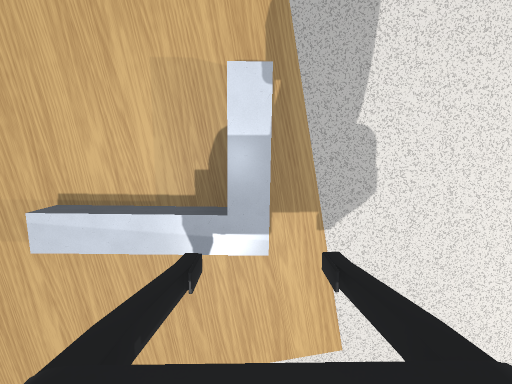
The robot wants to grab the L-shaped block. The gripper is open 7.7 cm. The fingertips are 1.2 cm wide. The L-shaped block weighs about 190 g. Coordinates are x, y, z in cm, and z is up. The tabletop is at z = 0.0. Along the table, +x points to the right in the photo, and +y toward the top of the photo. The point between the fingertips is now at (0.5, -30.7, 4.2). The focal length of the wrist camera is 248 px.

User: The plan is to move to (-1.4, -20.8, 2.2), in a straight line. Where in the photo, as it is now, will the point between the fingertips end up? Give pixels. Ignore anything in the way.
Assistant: (233, 106)

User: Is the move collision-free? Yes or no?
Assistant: Yes

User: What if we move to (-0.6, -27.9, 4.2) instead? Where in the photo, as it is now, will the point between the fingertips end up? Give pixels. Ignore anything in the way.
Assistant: (245, 219)
